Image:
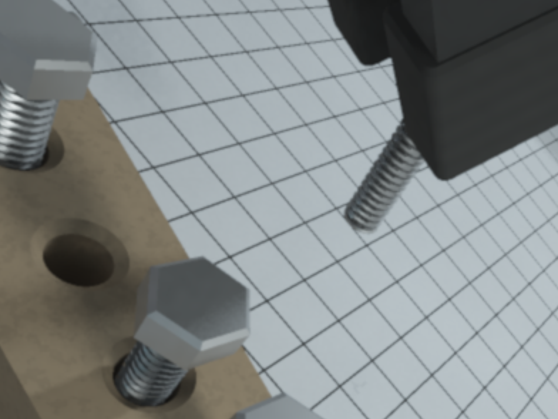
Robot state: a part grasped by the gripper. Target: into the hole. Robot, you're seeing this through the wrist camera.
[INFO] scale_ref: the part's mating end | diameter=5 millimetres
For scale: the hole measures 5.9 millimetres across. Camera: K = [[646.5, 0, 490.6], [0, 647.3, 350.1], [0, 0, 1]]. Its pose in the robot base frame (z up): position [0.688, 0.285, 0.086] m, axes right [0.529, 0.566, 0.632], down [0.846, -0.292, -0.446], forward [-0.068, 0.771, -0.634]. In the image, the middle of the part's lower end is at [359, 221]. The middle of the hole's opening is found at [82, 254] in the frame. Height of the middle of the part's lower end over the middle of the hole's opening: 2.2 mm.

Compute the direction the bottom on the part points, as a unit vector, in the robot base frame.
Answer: [0.13, -0.03, -0.99]

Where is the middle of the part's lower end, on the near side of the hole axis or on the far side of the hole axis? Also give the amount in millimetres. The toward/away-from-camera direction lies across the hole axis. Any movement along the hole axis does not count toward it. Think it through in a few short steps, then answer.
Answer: Bottom at [359, 221], hole at [82, 254]
Gap along the axis ≈ 2.2 mm
Pushed straight in, it lands at [351, 230]
Its miss has a component of 162.1 px to the far side
Scale that way ≈ 6.52 px/mm
Offset = 162.1 / 6.52 = 24.9 mm
So: Far side, 24.9 mm

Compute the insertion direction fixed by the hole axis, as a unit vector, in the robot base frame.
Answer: [0.00, 0.00, -1.00]

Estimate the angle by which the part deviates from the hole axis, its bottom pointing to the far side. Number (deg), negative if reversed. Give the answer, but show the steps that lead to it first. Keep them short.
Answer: Bottom at [359, 221]
10 mm back along its center line: [397, 165]
If it were straight, that would be at [401, 173]
The difference has a component of 4.8 px to the far side
At about 4.9 px/mm, that's 4.8 / 4.9 = 1.0 mm
Its top leans asin(1.0 / 10) = 6° that way, so its bottom points to the near side
So: -6

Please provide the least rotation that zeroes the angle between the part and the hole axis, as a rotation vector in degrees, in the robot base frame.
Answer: [2, 7, 0]

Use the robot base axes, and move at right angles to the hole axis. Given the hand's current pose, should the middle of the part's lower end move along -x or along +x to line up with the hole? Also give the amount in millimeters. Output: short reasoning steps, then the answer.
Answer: Move right ≈ -21.2 mm, along [0.82, 0.57, 0.00]
Move to the far side ≈ -24.9 mm, along [-0.57, 0.82, 0.00]
x: -21.2 × 0.82 + -24.9 × -0.57 = -3.2 mm
So: -x, 3.2 mm
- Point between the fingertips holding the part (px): [491, 48]
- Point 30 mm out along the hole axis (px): [188, 5]
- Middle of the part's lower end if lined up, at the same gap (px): [87, 240]
